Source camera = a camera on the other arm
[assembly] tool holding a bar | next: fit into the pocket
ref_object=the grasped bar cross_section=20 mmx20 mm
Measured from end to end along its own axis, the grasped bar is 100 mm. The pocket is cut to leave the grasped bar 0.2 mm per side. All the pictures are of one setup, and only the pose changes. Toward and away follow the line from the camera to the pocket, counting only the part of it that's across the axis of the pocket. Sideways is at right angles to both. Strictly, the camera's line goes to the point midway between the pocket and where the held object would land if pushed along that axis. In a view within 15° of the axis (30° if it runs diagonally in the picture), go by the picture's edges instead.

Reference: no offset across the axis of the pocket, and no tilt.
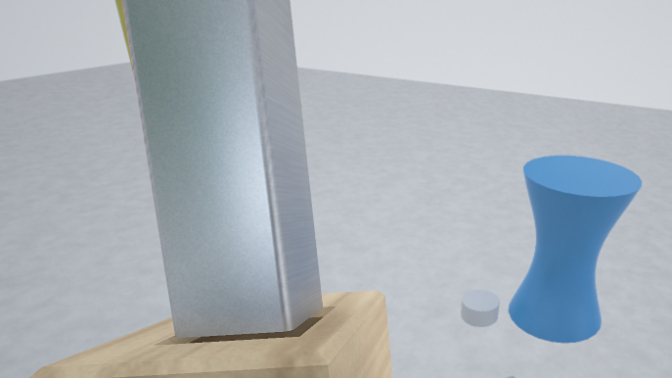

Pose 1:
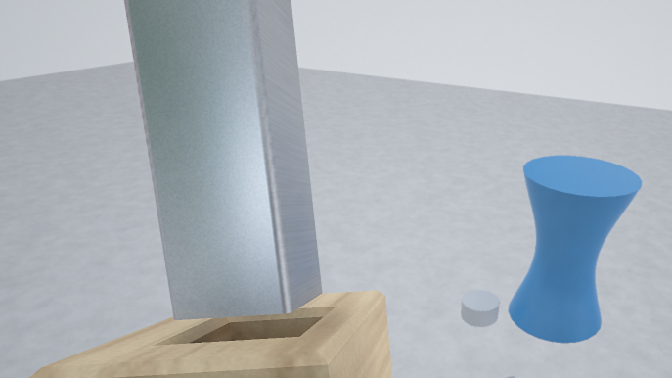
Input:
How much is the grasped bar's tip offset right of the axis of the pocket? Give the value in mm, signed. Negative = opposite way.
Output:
0.2
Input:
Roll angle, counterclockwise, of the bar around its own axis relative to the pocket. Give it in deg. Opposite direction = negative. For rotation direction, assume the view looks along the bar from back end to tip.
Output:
0
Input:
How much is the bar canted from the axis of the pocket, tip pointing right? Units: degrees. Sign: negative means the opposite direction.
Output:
0
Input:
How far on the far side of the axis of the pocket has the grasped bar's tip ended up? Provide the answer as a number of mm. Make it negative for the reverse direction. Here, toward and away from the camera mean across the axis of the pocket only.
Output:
0.1
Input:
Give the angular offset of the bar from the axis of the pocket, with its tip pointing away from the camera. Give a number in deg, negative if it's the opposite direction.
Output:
0
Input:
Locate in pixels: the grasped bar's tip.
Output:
[255, 304]

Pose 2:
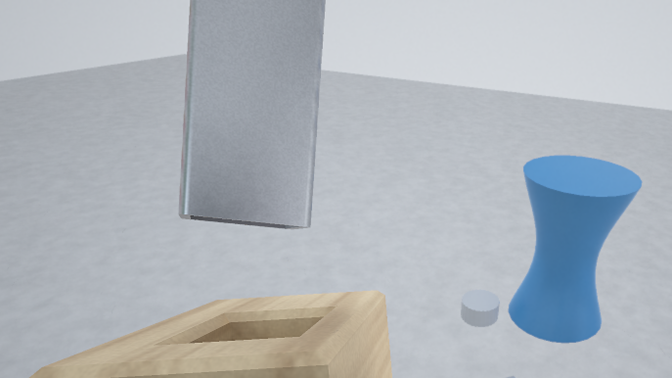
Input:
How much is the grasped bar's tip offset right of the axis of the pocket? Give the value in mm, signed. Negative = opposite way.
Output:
0.0
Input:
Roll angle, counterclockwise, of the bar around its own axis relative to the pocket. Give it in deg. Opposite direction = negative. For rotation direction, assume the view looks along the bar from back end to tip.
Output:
29
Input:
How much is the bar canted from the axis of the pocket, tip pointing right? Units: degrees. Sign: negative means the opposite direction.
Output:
-10
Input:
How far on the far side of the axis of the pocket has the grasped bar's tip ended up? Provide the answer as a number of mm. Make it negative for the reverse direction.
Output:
0.0
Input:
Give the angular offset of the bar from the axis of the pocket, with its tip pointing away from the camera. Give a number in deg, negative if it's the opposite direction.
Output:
-3
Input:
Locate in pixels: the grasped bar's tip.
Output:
[243, 222]

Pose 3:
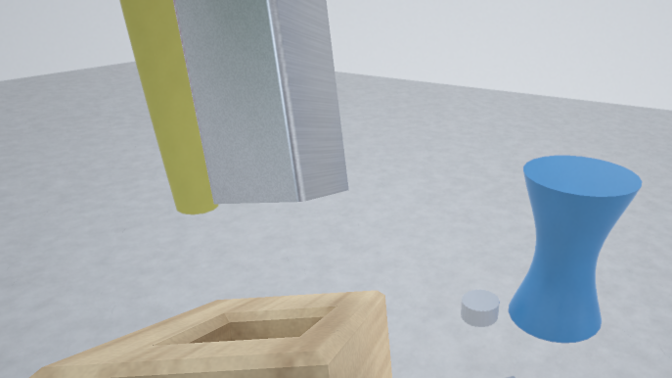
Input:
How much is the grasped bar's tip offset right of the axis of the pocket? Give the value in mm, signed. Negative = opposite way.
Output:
8.1
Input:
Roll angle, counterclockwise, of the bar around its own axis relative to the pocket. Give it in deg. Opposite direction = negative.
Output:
-14
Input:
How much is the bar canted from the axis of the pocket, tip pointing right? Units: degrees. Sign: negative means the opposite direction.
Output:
3
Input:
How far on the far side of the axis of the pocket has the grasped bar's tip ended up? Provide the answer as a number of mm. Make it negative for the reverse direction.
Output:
11.6
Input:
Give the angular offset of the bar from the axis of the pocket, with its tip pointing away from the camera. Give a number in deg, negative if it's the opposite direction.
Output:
7
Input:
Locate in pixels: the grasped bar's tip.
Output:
[285, 196]

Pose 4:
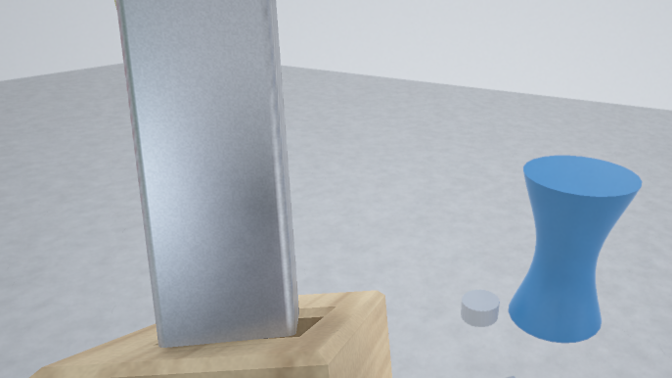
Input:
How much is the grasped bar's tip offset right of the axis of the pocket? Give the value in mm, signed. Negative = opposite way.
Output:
-3.1
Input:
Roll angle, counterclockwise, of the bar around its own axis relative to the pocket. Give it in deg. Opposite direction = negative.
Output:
16
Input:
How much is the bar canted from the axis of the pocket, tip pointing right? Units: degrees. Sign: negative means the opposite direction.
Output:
-2
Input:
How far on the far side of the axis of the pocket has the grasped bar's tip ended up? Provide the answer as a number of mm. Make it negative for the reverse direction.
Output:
-3.9
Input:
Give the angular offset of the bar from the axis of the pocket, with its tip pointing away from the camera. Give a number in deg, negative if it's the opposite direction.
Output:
1
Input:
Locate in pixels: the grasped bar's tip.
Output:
[238, 326]

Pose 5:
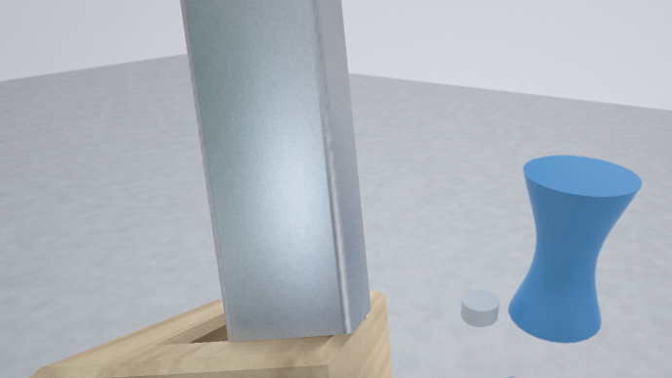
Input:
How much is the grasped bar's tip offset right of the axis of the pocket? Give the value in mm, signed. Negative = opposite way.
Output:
8.5
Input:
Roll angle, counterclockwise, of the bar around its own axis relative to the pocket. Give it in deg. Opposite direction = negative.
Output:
1
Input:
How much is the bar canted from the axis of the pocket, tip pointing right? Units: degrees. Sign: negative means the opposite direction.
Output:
0
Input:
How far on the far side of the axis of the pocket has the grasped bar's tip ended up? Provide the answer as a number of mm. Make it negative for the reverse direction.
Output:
-7.8
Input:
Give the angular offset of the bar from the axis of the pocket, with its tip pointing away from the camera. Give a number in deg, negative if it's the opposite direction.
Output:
-1
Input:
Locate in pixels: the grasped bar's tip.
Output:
[307, 323]

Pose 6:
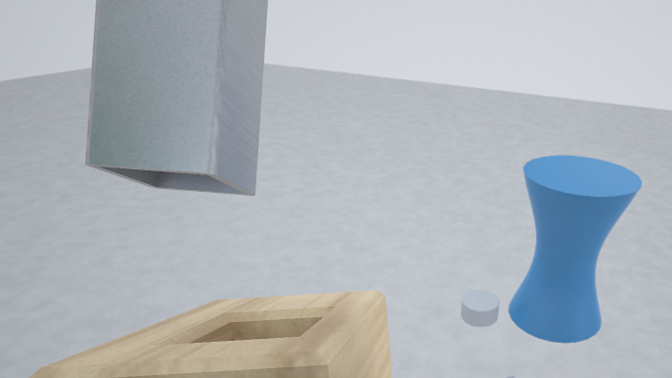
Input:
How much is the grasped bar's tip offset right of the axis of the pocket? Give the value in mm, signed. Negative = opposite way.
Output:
-9.2
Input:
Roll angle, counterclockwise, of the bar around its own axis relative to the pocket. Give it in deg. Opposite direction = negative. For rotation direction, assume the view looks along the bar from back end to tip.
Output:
4
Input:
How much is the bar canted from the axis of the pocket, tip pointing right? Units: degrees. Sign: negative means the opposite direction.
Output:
-10
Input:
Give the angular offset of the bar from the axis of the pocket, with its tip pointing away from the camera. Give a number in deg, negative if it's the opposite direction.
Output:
-5
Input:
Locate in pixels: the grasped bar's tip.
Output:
[180, 181]
